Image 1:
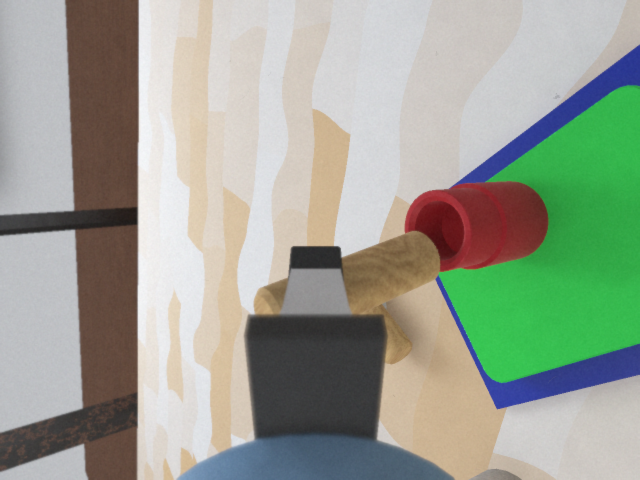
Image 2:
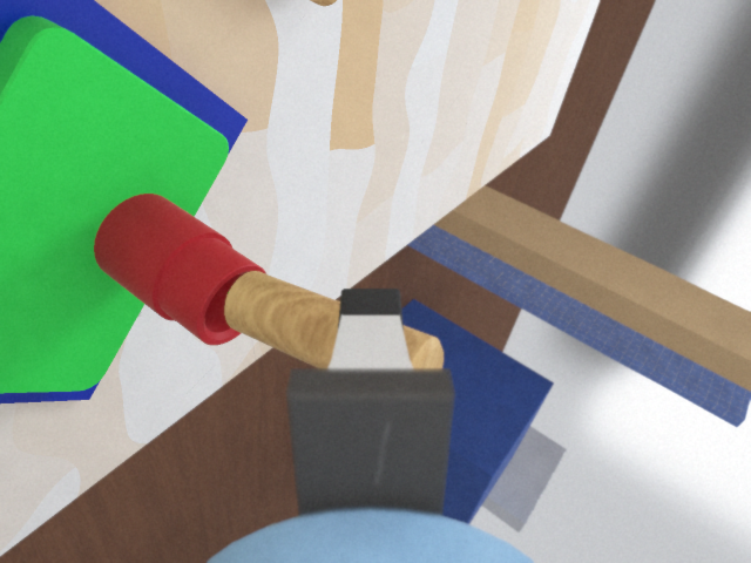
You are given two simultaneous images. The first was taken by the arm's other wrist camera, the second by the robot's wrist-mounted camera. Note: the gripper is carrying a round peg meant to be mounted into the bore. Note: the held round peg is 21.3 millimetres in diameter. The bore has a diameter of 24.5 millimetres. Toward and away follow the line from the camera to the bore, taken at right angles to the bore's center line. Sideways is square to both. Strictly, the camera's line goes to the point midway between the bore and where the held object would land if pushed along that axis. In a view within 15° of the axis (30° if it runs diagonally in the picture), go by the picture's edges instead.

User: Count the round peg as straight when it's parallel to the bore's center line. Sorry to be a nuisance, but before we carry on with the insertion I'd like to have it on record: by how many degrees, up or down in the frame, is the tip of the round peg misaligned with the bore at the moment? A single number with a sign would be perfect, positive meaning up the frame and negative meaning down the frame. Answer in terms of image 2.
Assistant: -10°

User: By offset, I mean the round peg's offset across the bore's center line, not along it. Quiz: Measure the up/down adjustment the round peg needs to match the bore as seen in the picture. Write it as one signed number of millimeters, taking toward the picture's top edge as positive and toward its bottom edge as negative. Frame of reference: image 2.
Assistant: -4 mm

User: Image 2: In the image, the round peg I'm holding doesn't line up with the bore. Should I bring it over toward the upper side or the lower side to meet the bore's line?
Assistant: lower

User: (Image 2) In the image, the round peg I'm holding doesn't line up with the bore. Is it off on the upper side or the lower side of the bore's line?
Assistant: upper

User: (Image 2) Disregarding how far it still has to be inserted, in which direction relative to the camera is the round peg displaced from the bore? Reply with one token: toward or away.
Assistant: toward

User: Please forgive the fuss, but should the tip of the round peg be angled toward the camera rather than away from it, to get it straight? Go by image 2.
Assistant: Yes
